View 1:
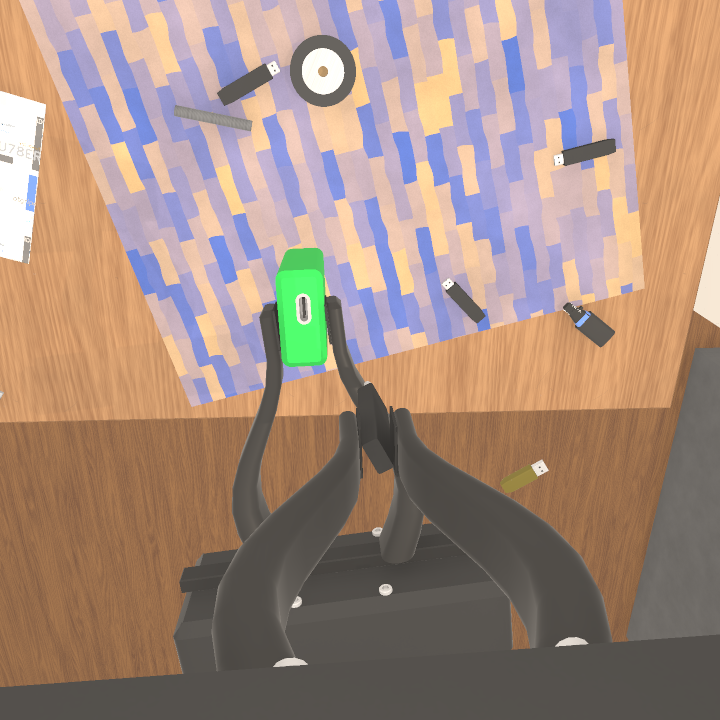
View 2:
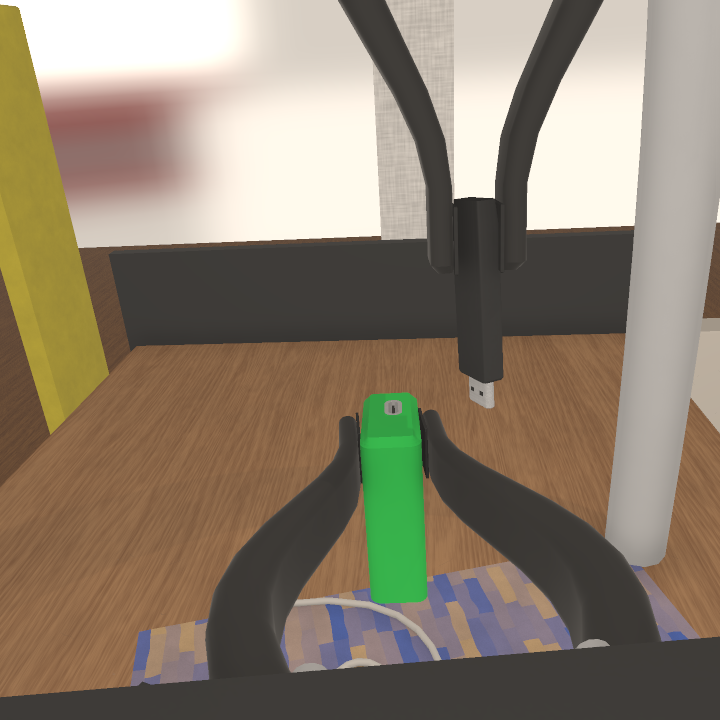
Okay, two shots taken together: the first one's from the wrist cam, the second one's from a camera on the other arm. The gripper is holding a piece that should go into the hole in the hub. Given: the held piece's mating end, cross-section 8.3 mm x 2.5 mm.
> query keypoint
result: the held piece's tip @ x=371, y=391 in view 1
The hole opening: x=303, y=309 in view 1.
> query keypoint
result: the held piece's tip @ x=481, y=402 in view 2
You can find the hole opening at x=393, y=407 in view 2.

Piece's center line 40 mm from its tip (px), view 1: x=376, y=444
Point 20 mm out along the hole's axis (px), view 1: x=301, y=324
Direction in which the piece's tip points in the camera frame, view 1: [-0.03, -0.31, 0.95]
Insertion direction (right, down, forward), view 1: [-0.06, -0.31, 0.95]
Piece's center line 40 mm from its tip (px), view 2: x=475, y=233
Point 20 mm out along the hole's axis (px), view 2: x=389, y=339
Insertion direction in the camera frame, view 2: [0.06, 0.95, 0.31]
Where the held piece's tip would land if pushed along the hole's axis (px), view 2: x=482, y=446
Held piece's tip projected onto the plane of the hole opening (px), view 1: x=369, y=379
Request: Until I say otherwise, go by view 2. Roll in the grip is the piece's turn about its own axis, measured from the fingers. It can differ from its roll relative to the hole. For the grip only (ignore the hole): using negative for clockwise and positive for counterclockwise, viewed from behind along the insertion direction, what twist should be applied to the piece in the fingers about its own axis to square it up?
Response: -26°
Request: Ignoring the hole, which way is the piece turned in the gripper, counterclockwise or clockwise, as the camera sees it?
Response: It's turned counterclockwise in the gripper.
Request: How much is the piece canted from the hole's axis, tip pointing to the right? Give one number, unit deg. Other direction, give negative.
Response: 2
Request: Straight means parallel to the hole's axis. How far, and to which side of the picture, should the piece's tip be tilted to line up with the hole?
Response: 2° to the left
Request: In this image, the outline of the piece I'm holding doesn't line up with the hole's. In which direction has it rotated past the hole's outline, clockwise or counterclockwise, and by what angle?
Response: Counterclockwise, 26°.
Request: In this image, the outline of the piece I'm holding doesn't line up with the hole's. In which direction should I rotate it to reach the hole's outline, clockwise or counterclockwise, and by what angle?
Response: Clockwise, 26°.
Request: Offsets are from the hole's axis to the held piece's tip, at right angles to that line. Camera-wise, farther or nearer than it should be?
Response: Nearer
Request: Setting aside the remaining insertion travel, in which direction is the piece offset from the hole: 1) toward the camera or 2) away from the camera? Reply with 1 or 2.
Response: 1
